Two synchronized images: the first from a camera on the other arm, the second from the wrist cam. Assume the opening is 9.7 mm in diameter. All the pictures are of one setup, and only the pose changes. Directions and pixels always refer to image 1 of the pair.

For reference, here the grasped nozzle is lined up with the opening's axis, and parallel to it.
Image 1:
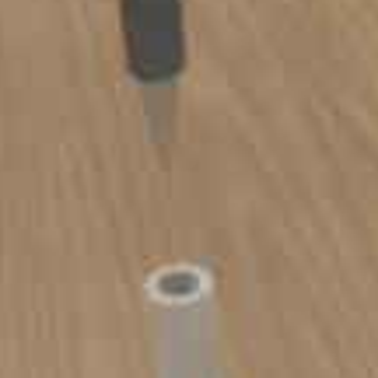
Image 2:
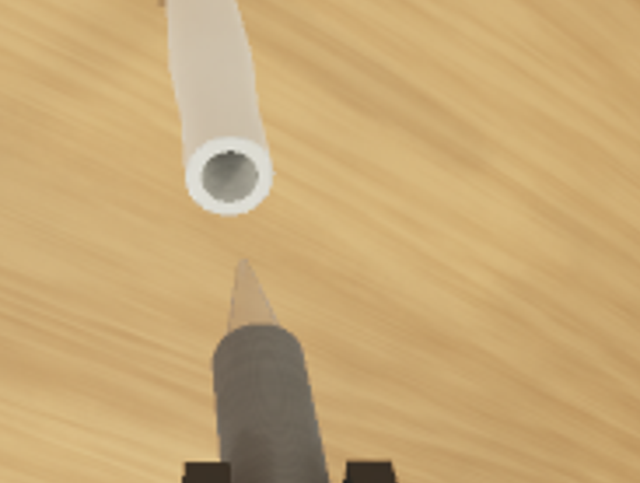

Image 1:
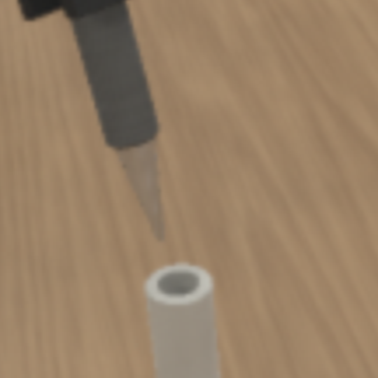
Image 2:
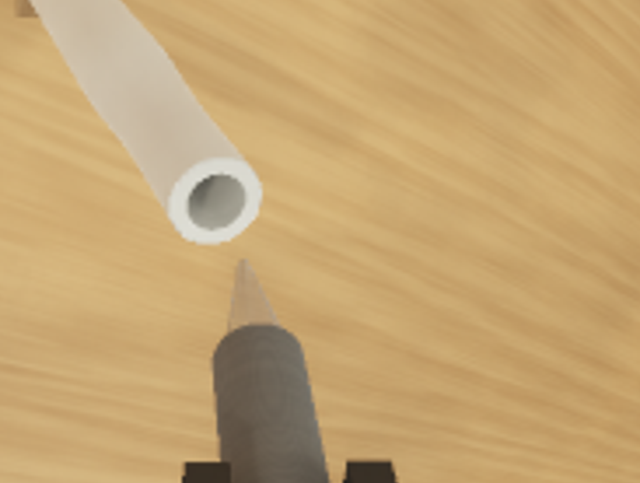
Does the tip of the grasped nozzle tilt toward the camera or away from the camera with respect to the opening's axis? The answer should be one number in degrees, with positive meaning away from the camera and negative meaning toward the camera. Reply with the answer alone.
-12

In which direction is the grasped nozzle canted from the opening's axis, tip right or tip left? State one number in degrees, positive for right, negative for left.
9

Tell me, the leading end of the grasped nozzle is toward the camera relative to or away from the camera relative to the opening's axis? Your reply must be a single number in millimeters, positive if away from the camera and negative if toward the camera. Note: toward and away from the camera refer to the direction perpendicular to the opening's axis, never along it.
-2
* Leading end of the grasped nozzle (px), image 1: (161, 240)
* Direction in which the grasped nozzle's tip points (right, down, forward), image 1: [0.28, 0.87, 0.40]
